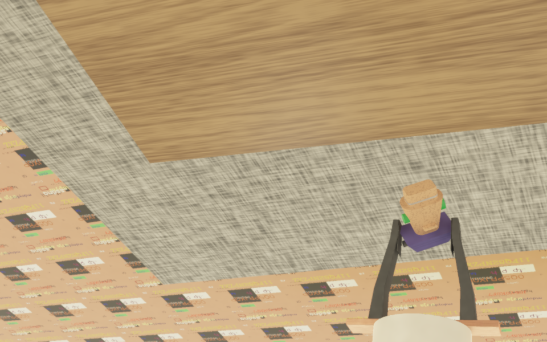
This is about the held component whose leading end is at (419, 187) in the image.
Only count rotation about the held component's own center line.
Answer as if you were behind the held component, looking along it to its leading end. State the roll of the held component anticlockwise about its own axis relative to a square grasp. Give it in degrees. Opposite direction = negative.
-27.3
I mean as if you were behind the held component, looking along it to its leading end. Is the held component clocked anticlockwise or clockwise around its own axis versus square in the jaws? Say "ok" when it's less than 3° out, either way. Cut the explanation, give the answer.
Clockwise
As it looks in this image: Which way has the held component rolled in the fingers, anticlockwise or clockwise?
Anticlockwise
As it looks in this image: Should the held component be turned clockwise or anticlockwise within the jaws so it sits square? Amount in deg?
Clockwise, 27.3°
